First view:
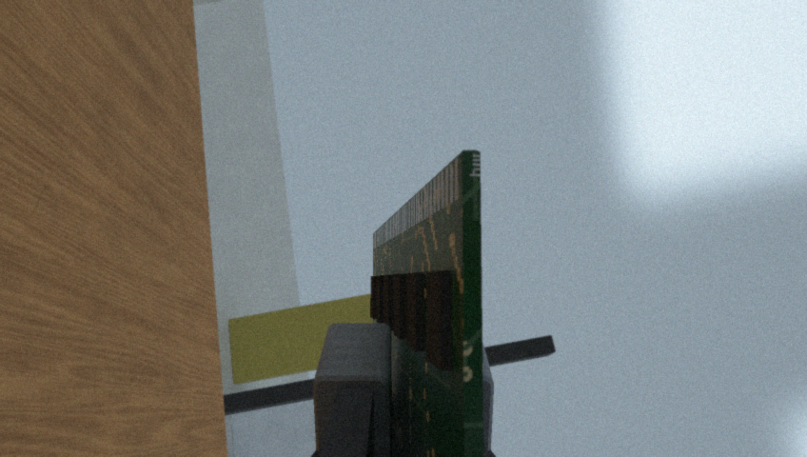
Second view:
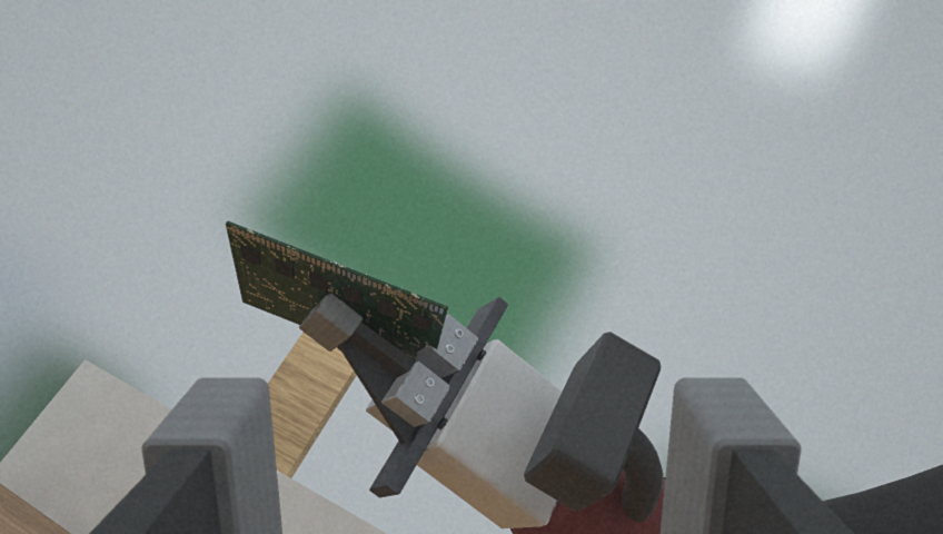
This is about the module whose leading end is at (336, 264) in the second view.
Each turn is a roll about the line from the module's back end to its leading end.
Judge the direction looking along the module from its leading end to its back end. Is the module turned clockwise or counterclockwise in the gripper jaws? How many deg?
8 degrees counterclockwise
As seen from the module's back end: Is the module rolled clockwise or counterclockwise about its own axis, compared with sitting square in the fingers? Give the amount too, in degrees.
8 degrees clockwise
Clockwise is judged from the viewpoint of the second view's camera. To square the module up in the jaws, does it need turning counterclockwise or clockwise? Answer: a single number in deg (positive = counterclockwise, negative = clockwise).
-8
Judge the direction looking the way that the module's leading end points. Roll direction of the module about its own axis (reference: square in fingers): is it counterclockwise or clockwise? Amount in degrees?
8 degrees clockwise
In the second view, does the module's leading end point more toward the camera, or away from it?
Toward
